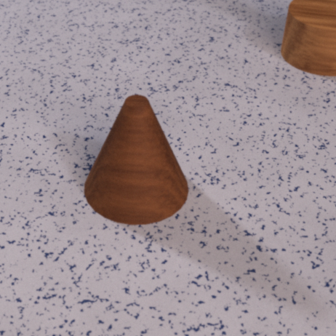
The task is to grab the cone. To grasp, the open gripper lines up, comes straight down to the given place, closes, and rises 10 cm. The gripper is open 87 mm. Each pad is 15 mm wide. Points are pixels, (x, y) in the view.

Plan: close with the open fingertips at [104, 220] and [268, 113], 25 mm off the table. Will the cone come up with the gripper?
No
